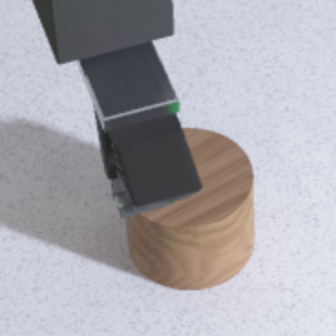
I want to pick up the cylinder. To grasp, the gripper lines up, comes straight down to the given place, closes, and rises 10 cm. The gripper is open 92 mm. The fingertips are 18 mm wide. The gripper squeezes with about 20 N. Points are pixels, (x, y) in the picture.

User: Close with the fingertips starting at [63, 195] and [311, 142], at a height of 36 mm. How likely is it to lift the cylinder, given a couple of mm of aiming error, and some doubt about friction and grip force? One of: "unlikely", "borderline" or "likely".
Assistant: borderline
